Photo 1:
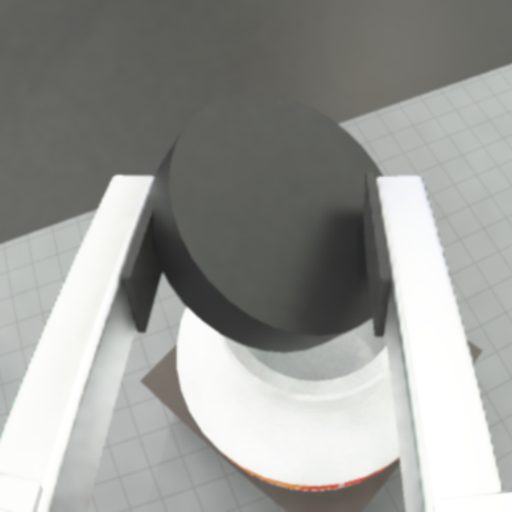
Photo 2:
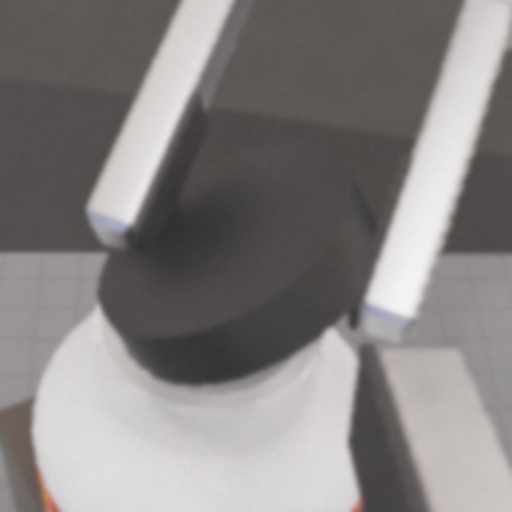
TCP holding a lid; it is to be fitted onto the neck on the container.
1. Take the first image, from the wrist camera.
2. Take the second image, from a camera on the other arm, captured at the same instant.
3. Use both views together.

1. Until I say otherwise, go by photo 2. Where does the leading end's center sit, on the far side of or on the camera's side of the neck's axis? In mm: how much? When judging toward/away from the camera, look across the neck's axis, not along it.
9.6 mm to the camera's side
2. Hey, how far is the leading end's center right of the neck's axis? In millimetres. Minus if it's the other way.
+7.7
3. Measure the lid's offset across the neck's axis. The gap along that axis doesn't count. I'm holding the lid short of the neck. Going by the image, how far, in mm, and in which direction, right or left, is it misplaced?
7.7 mm, right
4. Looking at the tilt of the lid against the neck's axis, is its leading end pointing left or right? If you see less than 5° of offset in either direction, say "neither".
Right
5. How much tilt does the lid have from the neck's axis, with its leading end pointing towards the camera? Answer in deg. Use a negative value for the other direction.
+11
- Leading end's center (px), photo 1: (267, 230)
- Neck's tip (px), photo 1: (315, 299)
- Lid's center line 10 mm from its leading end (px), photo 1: (290, 210)
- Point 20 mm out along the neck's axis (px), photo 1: (316, 264)
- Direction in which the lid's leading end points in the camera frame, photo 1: [-0.52, 0.51, 0.69]
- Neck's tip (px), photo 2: (210, 315)
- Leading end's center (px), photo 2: (251, 283)
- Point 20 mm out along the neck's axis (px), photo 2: (213, 253)
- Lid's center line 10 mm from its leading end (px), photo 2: (228, 245)
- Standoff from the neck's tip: 22.7 mm
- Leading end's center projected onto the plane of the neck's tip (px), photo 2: (244, 353)
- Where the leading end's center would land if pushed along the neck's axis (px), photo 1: (273, 274)
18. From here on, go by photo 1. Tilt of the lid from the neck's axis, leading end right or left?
Left
